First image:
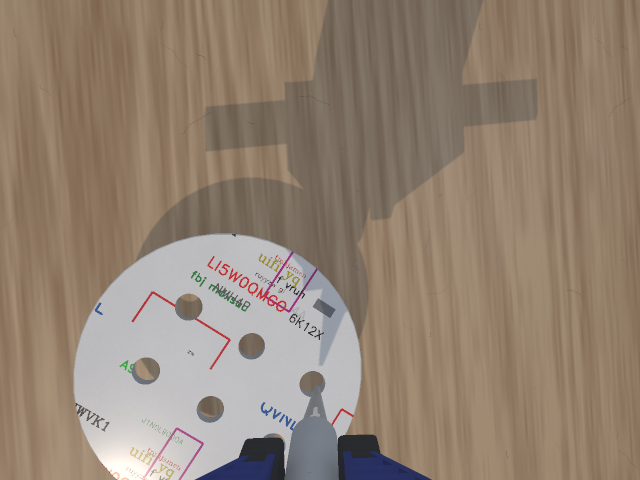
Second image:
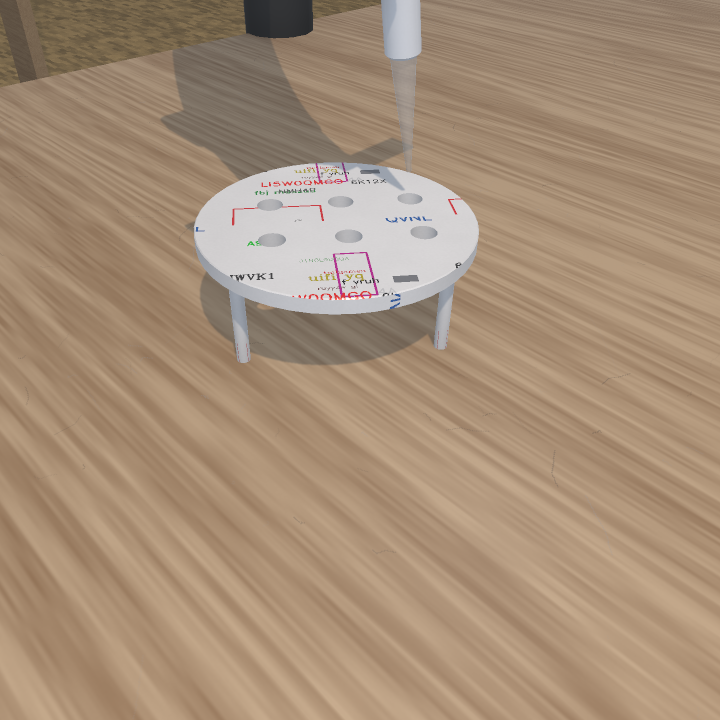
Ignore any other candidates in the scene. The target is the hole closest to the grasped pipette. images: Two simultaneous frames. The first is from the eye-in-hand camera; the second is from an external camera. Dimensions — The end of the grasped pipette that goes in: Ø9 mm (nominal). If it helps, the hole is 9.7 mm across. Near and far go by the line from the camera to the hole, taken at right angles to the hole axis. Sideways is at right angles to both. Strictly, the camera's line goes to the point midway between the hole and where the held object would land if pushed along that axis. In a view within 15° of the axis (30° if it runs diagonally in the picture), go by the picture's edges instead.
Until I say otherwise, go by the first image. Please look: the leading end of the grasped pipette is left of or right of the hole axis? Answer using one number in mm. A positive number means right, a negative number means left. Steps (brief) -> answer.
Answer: Tip at (316, 387), hole at (312, 384)
Gap along the axis ≈ 10.4 mm
Pushed straight in, it lands at (313, 379)
Its miss has a component of 2.7 px right
Scale that way ≈ 2.71 px/mm
Offset = 2.7 / 2.71 = 1.0 mm
Final answer: 1.0
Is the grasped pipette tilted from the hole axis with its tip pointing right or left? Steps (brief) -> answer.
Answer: Tip at (316, 387)
50 mm back along its center line: (313, 447)
If it were straight, that would be at (343, 444)
The difference has a component of 28.3 px left
At about 3.93 px/mm, that's 28.3 / 3.93 = 7.2 mm
Its tail end leans asin(7.2 / 50) = 8° that way, so its tip points right
Final answer: right
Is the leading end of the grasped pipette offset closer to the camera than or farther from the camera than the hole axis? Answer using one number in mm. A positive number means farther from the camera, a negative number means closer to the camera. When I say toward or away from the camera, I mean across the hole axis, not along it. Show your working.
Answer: The first image: tip at (316, 387), hole at (312, 384)
The second image: tip at (408, 171), hole at (409, 198)
Let g be the gap along the axis, d the offset away from the first image's camera, and s the offset to the right in the first image
s ≈ 1.0 mm
In the first image it looks 1.7 mm out along the axis: 0.31 g + 0.95 d - 0.01 s = 1.7
In the second image it looks 10.0 mm out along the axis: 0.9 g - 0.15 d + 0.41 s = 10.0
Solving: g = 10.4 mm, d = -1.6 mm
Final answer: -1.6
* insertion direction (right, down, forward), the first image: [-0.15, -0.01, 0.99]
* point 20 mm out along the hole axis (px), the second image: (413, 148)
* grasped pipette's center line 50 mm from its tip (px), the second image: (402, 34)
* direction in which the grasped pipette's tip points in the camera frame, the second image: [0.10, 0.71, 0.70]
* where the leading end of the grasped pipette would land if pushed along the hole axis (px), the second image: (407, 196)
